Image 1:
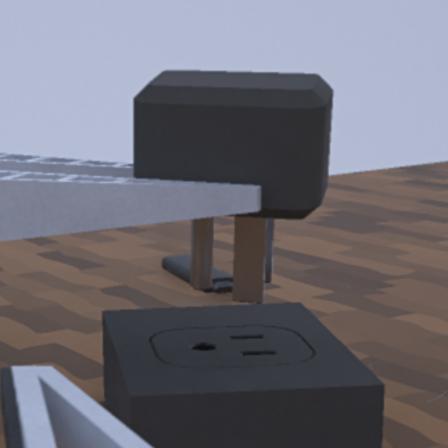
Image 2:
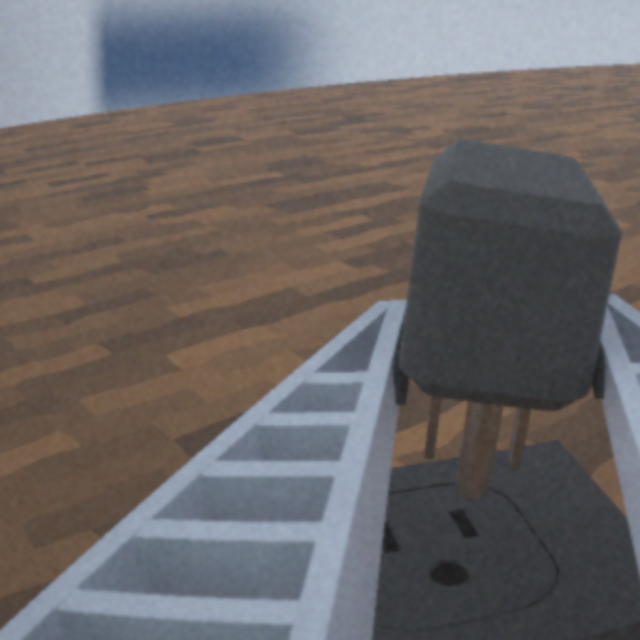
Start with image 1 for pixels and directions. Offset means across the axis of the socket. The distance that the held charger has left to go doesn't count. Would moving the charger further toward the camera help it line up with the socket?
No

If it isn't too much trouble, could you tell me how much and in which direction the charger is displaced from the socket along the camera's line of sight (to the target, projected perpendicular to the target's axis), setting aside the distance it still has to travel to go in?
5 mm toward the camera

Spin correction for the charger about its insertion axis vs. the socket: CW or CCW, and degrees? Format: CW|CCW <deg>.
CCW 20

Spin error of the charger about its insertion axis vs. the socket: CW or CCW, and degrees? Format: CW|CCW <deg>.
CW 20

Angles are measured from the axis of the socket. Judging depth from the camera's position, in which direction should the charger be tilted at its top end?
Away from the camera's position
